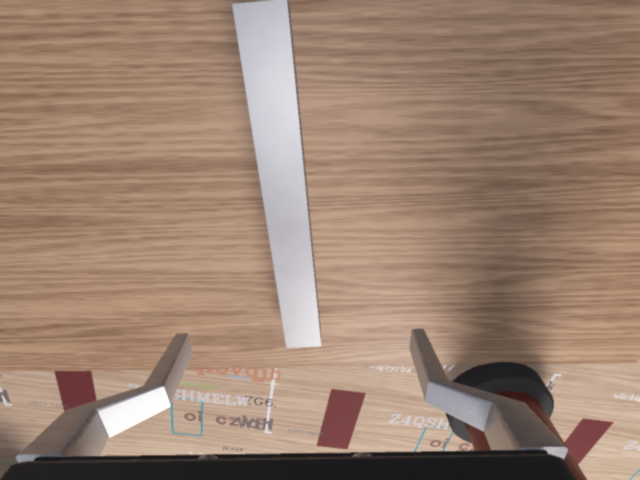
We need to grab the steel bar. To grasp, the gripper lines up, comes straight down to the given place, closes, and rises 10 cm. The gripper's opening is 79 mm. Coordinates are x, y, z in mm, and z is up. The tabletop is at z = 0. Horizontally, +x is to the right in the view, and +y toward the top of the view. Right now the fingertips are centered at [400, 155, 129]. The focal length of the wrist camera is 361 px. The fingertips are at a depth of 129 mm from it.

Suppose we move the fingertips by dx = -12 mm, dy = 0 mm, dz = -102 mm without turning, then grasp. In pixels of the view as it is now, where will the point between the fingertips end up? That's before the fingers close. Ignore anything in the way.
[288, 221]

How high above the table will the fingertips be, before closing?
26 mm

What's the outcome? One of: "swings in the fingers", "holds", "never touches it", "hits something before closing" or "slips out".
never touches it
